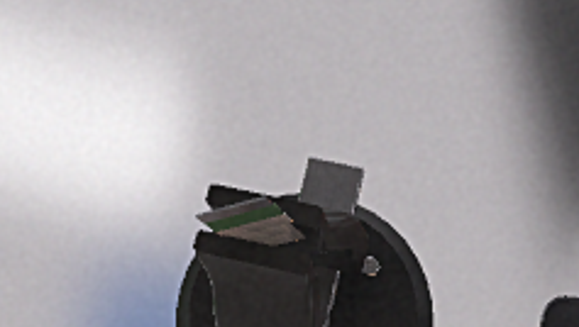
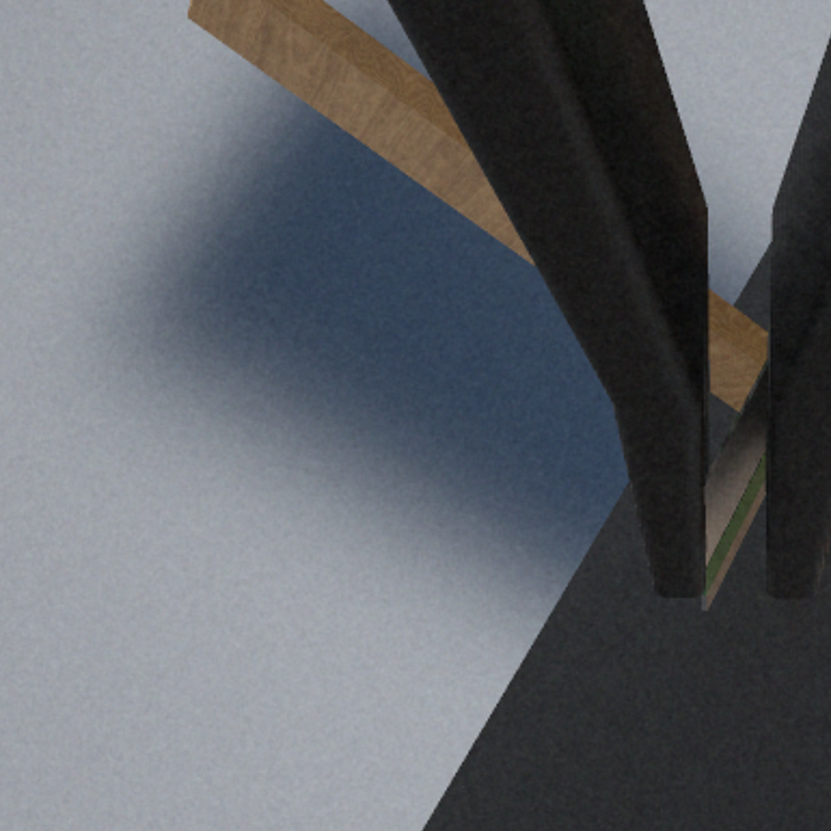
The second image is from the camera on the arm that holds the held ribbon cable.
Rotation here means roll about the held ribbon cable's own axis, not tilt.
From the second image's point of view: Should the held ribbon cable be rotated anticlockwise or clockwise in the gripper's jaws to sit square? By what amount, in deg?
24° anticlockwise

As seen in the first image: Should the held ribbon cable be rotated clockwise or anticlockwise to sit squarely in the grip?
clockwise

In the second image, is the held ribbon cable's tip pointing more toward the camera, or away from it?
away

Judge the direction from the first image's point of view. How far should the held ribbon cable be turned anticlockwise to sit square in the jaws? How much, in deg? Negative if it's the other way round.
-24

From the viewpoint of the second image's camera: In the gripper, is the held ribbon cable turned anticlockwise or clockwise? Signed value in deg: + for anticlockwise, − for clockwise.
-24
